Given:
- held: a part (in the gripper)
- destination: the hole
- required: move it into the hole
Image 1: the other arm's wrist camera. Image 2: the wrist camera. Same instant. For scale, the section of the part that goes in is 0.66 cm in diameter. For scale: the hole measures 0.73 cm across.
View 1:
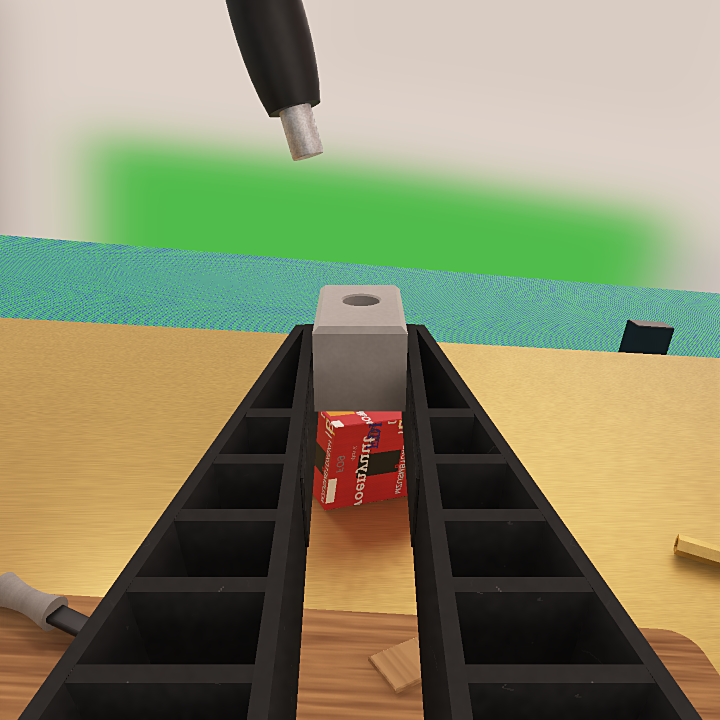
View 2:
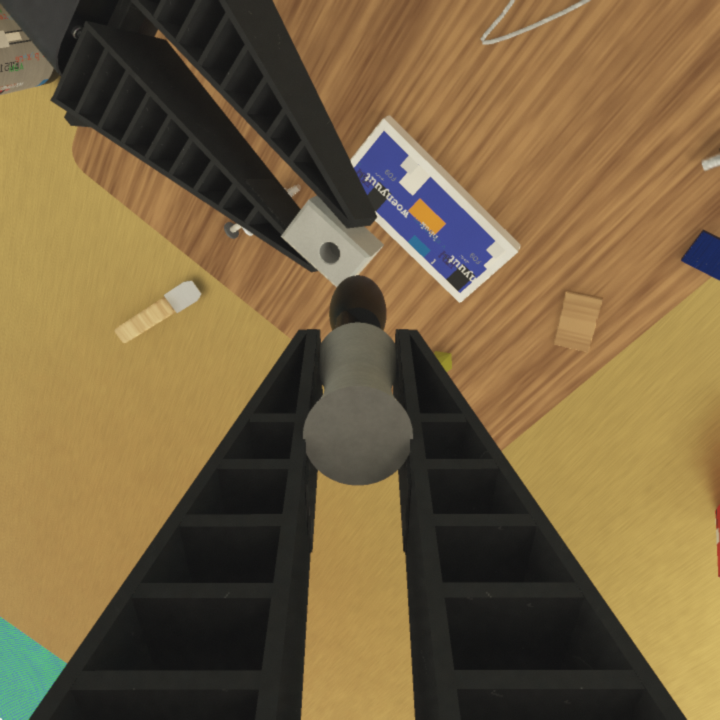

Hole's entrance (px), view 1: (361, 299)
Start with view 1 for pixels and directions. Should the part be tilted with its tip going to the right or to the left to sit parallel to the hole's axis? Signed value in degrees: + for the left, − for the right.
15.5
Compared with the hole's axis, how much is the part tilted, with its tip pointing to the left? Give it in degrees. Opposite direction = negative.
-15.5
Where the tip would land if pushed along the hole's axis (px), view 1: (311, 278)
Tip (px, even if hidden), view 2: (357, 286)
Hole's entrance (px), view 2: (329, 253)
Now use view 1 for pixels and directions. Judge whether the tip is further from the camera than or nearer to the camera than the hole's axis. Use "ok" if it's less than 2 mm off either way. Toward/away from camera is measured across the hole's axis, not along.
Further
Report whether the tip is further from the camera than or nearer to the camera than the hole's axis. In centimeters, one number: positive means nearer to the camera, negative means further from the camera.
-1.55
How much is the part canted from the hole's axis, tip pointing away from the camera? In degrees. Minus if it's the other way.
-11.8
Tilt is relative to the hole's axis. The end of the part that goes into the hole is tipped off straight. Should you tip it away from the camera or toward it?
away
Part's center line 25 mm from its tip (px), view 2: (357, 308)
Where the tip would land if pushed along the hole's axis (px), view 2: (383, 261)
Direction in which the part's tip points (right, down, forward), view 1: [0.27, 0.94, 0.19]
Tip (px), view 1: (308, 156)
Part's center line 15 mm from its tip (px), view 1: (286, 80)
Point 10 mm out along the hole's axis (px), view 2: (318, 261)
